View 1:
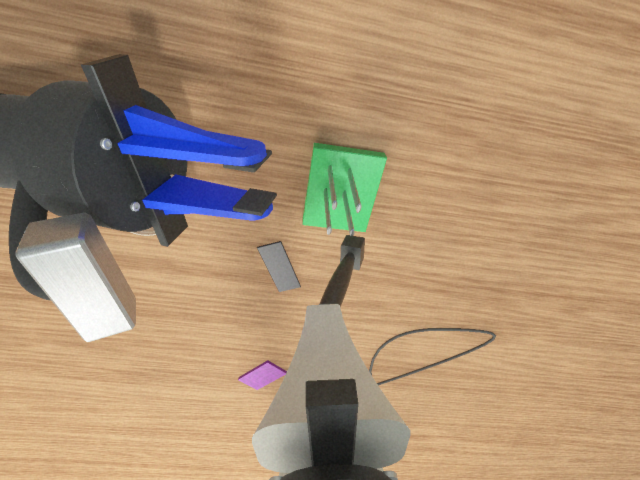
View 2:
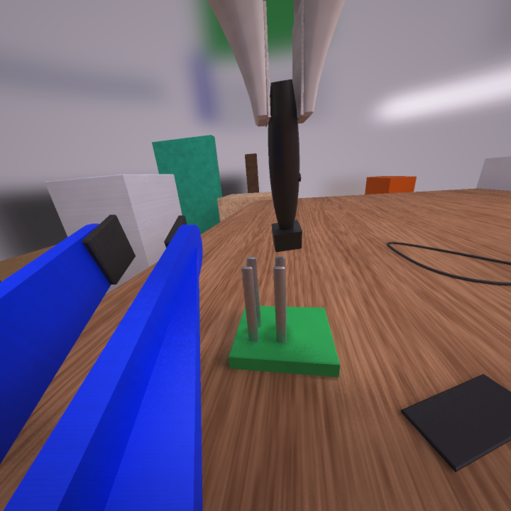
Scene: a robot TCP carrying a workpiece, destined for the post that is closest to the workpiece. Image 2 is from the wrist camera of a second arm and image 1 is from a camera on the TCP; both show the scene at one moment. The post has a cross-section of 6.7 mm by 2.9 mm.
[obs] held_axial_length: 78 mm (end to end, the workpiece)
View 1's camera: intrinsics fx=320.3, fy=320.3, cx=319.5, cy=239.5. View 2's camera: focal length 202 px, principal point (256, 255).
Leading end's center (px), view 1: (355, 246)
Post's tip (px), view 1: (352, 233)
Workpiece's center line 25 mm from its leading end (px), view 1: (345, 269)
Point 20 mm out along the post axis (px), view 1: (356, 253)
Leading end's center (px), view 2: (286, 244)
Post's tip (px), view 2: (280, 256)
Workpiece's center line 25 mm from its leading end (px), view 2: (285, 208)
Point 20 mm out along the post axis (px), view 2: (279, 225)
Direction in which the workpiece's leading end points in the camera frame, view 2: [0.13, 0.75, 0.65]
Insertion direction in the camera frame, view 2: [0.07, 0.93, 0.36]
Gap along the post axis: 7.5 mm
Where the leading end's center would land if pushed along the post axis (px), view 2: (287, 255)
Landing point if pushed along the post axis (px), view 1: (353, 239)
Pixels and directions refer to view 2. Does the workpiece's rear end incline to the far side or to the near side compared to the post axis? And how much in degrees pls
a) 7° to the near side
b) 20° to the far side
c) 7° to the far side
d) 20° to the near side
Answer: d
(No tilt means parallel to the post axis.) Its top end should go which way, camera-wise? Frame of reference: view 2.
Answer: Away from the camera.
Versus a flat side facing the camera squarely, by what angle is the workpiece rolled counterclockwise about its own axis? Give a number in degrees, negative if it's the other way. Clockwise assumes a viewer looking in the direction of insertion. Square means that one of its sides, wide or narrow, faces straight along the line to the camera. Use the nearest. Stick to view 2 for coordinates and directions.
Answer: 10
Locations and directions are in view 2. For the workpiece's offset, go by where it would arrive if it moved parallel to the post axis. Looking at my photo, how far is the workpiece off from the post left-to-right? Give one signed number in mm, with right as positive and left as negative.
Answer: +4.4 mm
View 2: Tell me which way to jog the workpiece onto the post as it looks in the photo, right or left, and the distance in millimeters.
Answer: Left, 4.4 millimeters
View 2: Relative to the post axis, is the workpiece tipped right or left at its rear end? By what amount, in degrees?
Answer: 1° left
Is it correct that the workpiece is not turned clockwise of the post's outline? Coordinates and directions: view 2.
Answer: Yes
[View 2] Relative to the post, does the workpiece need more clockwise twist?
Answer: Yes.
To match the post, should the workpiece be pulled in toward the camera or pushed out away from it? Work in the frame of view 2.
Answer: Pulled in
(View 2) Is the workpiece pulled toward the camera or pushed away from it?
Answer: pushed
